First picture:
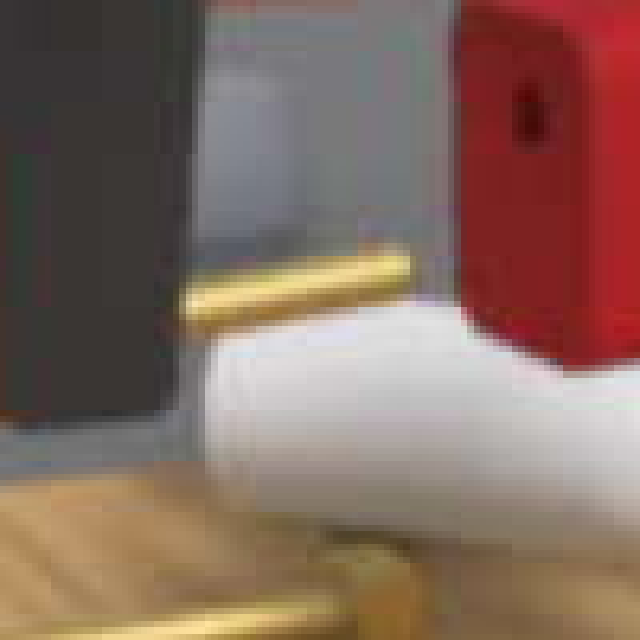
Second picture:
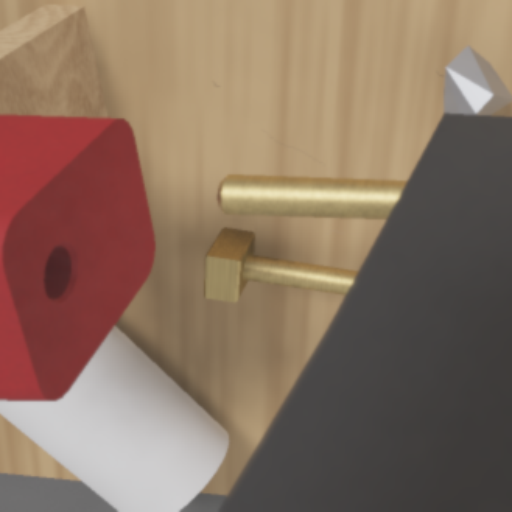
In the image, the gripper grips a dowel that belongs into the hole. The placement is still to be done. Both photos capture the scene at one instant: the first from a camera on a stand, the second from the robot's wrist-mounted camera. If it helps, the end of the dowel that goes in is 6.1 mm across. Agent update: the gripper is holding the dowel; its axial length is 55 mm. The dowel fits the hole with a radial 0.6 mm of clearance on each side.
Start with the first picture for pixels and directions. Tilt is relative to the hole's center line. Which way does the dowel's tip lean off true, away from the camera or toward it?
Toward
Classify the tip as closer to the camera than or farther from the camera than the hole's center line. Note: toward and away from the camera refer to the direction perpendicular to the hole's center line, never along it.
closer
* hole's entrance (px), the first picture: (527, 114)
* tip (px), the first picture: (404, 271)
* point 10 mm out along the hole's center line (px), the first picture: (443, 126)
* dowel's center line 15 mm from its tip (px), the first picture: (274, 296)
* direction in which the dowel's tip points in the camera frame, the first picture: [0.90, -0.21, 0.38]
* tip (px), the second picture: (221, 194)
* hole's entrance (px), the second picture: (61, 272)
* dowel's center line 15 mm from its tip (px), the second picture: (324, 197)
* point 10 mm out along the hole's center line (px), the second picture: (136, 274)
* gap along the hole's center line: 17.8 mm
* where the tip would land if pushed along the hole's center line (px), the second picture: (98, 190)
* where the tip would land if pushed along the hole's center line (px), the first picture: (555, 246)
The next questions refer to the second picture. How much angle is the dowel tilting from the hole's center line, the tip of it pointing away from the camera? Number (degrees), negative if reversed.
-2
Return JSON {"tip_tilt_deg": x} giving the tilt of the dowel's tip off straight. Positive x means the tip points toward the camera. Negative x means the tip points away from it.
{"tip_tilt_deg": 2}
